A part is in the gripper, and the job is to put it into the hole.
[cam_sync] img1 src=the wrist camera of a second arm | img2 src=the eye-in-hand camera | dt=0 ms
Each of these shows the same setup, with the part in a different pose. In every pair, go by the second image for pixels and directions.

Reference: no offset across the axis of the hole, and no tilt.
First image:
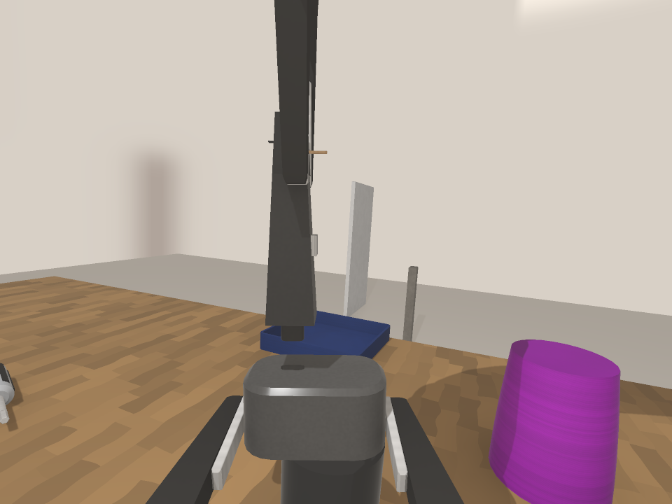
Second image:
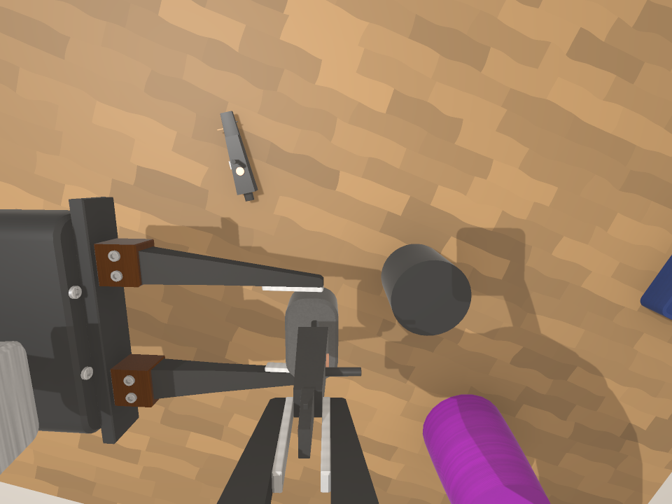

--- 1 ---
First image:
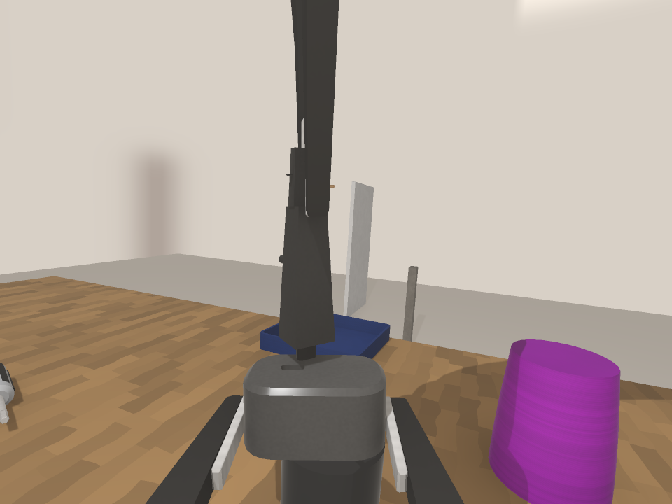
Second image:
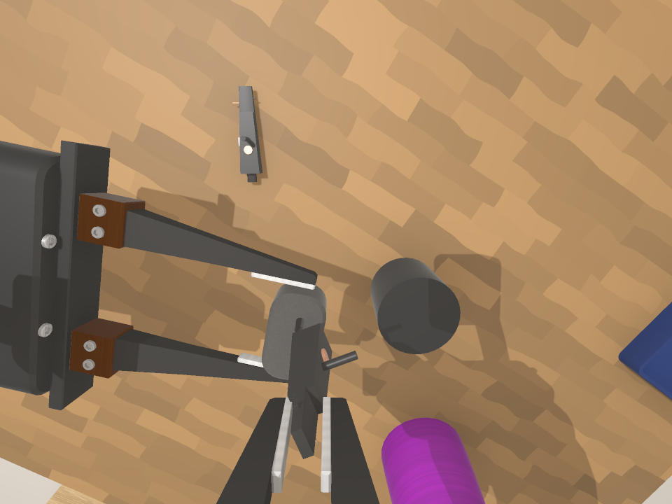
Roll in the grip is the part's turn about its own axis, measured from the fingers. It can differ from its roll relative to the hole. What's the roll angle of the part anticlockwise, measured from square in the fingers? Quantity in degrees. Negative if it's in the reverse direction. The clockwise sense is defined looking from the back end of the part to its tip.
21.5

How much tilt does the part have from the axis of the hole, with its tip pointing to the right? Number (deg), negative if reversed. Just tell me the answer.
0.0

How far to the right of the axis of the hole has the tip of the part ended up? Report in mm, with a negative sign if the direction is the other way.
5.3

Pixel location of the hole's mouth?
[299, 325]
